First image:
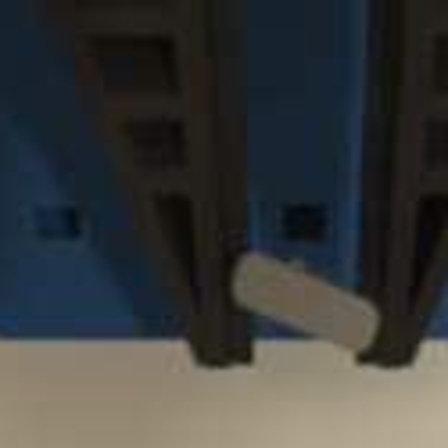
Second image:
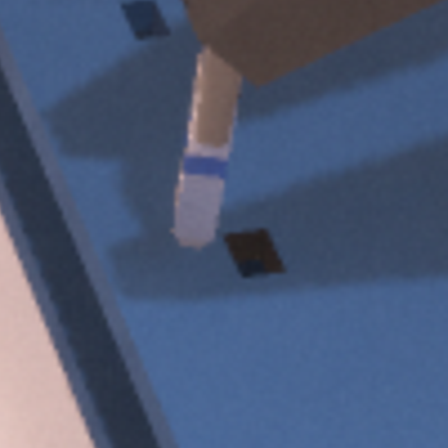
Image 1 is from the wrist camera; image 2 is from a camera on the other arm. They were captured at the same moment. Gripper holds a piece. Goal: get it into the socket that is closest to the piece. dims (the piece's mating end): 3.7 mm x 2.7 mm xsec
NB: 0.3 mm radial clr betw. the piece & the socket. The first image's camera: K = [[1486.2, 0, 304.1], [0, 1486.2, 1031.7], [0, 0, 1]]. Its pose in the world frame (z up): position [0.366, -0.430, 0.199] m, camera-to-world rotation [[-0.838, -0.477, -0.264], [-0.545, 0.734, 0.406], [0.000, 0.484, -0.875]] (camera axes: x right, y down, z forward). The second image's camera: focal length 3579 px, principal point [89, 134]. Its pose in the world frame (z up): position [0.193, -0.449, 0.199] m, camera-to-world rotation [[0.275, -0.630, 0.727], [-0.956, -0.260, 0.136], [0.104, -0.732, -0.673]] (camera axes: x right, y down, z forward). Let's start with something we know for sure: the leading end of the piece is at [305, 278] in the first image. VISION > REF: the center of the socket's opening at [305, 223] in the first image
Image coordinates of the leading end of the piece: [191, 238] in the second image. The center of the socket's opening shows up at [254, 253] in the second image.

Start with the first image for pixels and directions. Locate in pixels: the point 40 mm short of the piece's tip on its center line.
[305, 300]

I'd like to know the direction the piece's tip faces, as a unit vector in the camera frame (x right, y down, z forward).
[0.00, -0.48, 0.88]

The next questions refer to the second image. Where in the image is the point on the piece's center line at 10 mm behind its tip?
[210, 127]

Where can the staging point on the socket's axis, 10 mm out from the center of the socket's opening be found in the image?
[274, 143]

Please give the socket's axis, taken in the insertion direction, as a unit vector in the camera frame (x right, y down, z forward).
[-0.10, 0.73, 0.67]

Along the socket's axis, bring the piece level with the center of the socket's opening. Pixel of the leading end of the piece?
[187, 263]

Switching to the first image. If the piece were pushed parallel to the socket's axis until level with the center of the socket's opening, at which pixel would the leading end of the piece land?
[305, 277]

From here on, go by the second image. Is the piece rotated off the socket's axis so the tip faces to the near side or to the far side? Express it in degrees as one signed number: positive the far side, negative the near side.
0

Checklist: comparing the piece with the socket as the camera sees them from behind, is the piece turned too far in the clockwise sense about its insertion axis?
Yes

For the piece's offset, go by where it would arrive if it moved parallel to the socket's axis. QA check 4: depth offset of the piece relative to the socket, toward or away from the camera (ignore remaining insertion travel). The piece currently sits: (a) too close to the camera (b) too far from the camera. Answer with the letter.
a

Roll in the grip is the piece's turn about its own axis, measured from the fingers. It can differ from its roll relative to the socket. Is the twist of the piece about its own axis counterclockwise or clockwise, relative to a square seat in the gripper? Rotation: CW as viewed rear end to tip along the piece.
Clockwise

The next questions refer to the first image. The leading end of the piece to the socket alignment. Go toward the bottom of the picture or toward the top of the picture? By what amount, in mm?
Up, 4.7 mm

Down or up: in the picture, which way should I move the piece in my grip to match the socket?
up
